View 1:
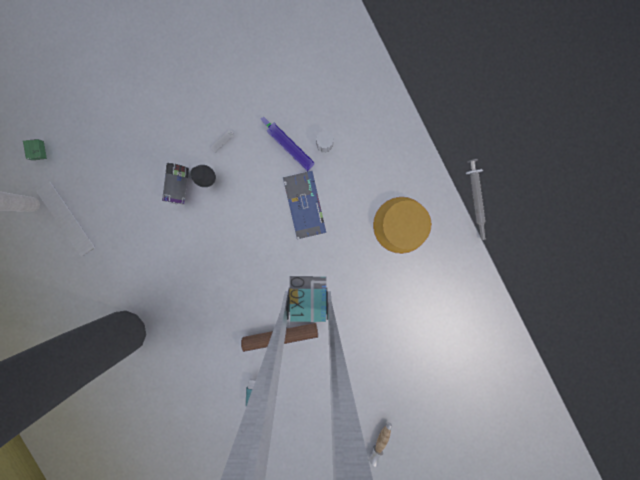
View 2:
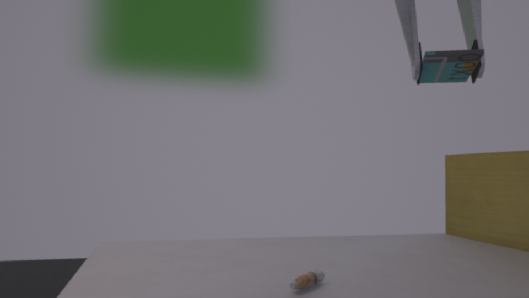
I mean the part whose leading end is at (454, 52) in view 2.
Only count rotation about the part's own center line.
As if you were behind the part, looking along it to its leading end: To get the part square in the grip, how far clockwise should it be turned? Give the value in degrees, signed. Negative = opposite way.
0
